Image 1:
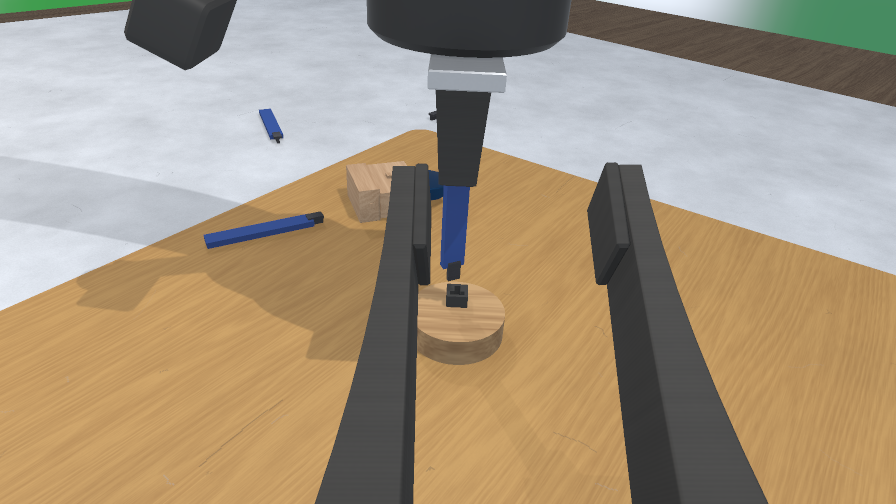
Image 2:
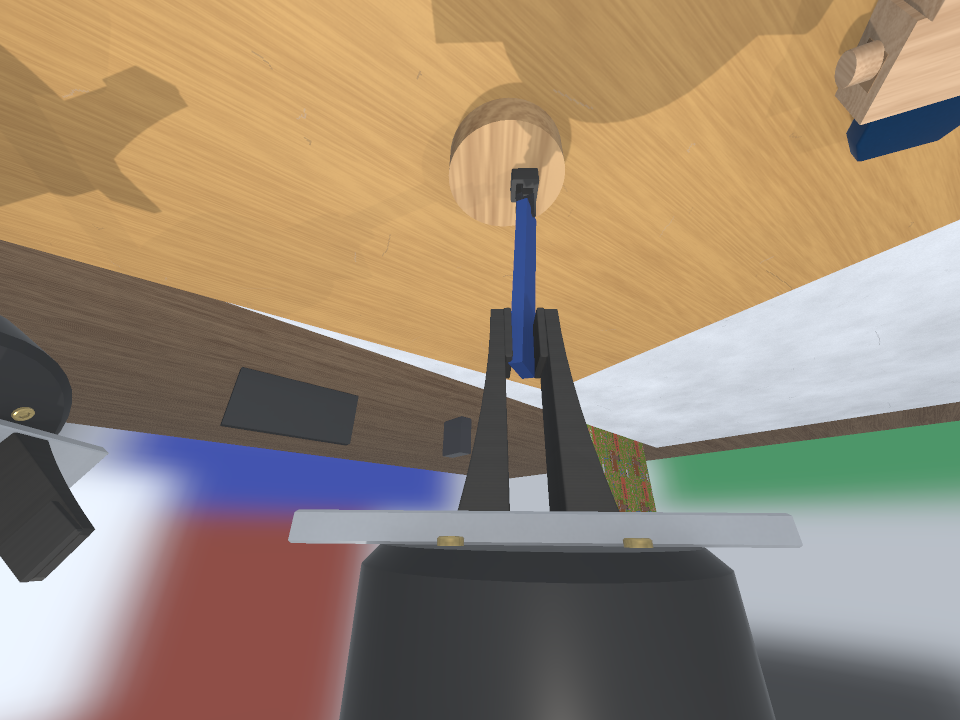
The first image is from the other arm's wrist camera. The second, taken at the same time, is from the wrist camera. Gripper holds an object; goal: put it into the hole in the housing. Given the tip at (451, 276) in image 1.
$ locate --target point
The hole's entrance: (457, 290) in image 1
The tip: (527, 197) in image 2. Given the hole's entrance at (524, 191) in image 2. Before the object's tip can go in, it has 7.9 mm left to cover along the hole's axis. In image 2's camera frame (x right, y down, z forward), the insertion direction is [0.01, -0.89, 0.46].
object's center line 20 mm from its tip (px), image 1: (453, 242)
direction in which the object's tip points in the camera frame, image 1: [-0.04, 0.81, 0.59]
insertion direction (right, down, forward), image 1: [-0.04, 0.85, 0.53]
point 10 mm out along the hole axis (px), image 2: (525, 209)
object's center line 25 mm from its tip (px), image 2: (525, 248)
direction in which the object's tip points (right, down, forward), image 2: [0.08, -0.89, 0.45]
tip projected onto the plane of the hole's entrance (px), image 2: (526, 183)
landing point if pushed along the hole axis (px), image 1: (450, 289)
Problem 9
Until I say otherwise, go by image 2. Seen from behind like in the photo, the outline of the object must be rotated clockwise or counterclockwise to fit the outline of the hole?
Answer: clockwise
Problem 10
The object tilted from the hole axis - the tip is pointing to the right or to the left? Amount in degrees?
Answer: right, 4.2°
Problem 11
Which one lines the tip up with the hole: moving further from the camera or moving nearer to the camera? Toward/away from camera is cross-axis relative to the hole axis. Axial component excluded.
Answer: further
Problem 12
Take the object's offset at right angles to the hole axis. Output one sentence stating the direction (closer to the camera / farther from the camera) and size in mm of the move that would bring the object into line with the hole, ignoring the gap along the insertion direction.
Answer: Move it 3 mm farther from the camera.
